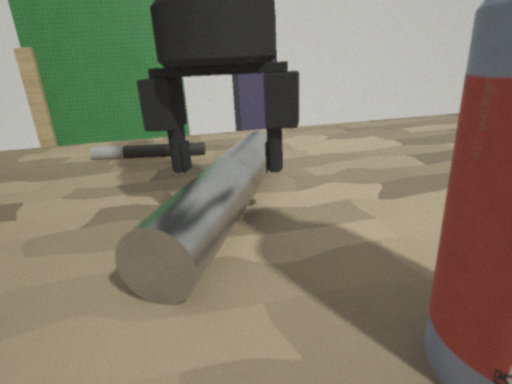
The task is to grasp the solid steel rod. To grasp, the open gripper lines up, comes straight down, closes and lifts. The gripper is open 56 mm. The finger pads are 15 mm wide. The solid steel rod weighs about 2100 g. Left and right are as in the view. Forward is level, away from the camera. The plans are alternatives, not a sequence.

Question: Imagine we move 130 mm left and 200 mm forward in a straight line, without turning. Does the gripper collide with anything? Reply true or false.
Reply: true

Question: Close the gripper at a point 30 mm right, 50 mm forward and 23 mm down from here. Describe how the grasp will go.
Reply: A finger hits the solid steel rod on the way in.
